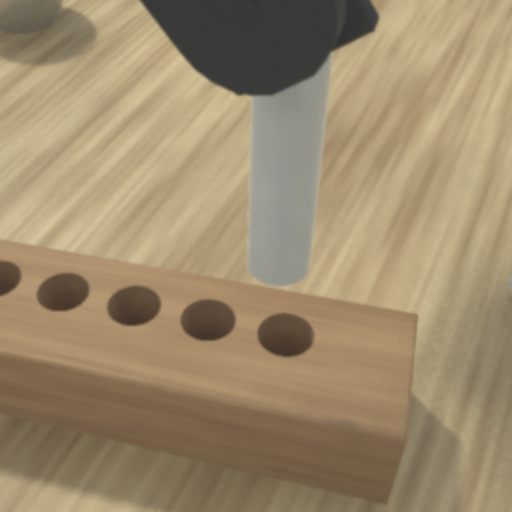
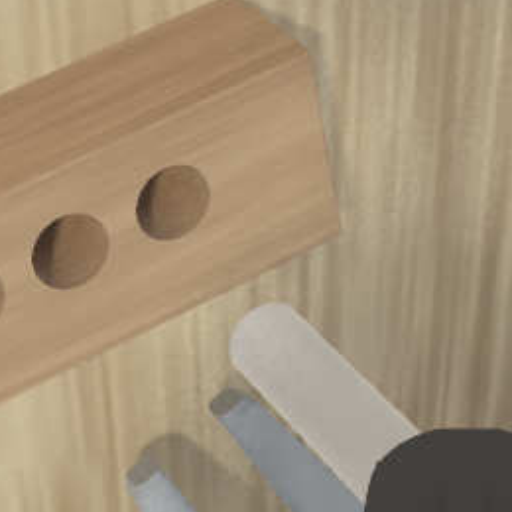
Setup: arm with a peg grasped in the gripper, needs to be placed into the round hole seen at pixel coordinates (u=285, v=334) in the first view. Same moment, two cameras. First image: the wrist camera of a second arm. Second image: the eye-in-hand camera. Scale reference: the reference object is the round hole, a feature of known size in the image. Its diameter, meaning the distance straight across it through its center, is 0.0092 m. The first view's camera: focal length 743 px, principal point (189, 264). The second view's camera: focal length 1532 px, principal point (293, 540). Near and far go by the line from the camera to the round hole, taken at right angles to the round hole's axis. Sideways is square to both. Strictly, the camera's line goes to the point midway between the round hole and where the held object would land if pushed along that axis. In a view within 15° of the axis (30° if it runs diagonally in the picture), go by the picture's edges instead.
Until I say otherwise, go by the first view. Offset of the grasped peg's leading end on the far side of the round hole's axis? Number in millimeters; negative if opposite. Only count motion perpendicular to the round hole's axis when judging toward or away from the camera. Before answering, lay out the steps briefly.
The first view: tip at (278, 263), round hole at (285, 334)
The second view: tip at (265, 338), round hole at (173, 203)
Let g be the gap along the axis, d the offset away from the first view's camera, and s the offset to the right in the first view
s ≈ -1.9 mm
In the first view it looks 9.5 mm out along the axis: 0.64 g + 0.77 d + 0.01 s = 9.5
In the second view it looks 16.4 mm out along the axis: 0.61 g - 0.75 d + 0.24 s = 16.4
Solving: g = 21.2 mm, d = -5.2 mm
So: -5.2
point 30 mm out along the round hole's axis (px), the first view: (298, 189)
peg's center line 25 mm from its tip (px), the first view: (289, 105)
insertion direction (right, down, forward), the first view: [0.04, 0.71, 0.70]
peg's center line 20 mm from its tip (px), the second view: (365, 441)
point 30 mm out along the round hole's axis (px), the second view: (308, 335)
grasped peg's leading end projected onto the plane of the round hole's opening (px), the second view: (175, 247)
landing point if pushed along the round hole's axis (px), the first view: (271, 359)
